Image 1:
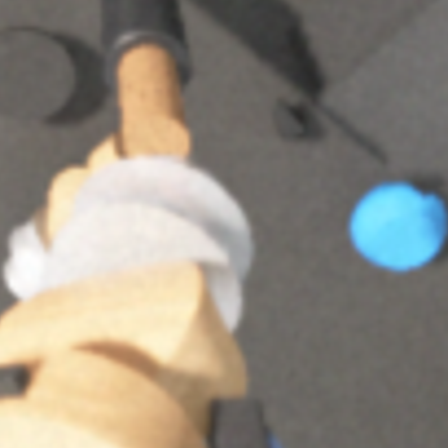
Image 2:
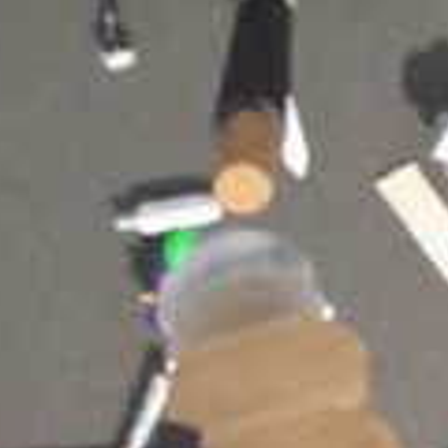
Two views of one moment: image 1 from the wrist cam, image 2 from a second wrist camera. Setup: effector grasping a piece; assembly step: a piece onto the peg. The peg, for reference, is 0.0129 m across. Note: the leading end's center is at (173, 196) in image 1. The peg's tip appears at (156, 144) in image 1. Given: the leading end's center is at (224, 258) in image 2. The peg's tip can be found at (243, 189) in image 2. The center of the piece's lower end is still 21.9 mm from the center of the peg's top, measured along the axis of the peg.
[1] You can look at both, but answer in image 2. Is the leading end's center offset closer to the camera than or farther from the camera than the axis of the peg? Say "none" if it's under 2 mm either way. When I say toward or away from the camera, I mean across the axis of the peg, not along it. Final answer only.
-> Farther

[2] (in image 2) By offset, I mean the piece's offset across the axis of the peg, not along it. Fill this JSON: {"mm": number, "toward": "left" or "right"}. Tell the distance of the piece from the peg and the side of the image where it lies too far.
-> {"mm": 2, "toward": "left"}

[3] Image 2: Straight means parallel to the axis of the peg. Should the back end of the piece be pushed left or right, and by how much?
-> Left, 17°

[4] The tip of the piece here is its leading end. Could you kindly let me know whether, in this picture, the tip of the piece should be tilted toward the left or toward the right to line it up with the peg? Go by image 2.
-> The tip should be tilted toward the right.

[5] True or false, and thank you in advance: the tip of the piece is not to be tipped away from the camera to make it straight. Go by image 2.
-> False

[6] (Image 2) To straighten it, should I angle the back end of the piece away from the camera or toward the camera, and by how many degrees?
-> Toward the camera, 3 degrees

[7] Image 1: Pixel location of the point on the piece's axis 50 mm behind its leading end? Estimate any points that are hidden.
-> (94, 420)

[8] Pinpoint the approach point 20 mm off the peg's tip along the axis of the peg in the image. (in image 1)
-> (164, 208)

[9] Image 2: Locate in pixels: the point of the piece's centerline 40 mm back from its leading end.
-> (274, 411)

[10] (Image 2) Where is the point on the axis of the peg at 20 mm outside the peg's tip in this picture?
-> (237, 239)

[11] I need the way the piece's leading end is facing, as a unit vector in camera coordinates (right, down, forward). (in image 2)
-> [-0.28, -0.49, 0.82]

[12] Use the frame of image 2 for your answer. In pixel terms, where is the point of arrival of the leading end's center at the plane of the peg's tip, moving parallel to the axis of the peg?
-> (232, 202)

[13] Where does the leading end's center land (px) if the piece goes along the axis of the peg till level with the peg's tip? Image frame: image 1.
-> (164, 127)
